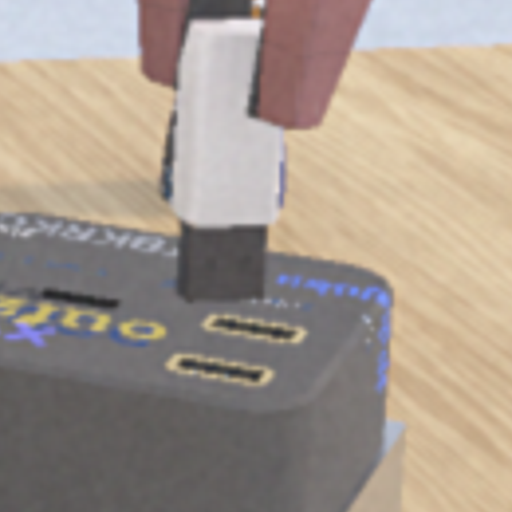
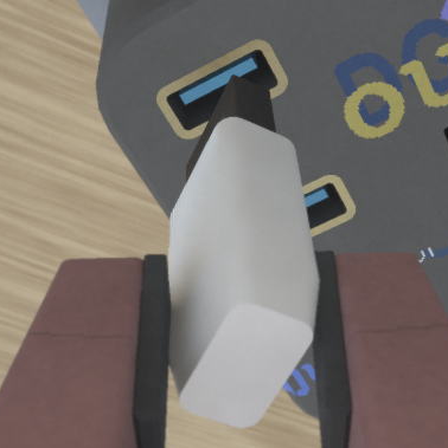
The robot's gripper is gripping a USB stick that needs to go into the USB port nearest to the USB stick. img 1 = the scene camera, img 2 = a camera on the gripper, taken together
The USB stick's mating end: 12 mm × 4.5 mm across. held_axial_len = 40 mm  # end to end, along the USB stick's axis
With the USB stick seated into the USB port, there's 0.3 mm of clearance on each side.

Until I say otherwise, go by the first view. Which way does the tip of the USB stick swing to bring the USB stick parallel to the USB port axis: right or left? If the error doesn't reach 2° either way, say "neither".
neither
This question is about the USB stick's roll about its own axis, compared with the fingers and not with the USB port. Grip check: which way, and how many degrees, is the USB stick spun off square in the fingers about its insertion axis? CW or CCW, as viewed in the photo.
CW 27°
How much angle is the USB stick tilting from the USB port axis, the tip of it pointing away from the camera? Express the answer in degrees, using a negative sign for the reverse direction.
0
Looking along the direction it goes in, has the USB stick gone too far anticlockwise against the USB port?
Yes
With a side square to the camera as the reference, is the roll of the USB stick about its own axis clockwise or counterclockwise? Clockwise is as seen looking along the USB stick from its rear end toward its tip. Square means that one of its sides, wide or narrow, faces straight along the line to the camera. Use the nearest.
counterclockwise
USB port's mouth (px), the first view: (219, 369)
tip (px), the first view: (219, 296)
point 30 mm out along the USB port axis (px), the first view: (231, 171)
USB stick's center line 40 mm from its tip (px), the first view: (234, 28)
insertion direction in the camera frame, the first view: [-0.02, 0.99, 0.17]
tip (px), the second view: (227, 129)
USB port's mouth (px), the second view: (222, 90)
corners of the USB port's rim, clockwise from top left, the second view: (164, 97), (259, 47), (279, 84), (186, 132)
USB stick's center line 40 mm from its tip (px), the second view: (244, 366)
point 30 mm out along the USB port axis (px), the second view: (231, 227)
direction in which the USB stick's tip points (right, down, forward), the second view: [-0.06, -0.63, 0.77]
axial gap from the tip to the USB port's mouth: 0.011 m
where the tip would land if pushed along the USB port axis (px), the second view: (223, 84)
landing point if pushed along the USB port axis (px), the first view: (215, 370)
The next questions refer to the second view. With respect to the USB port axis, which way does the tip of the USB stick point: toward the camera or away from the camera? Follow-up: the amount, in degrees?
0°
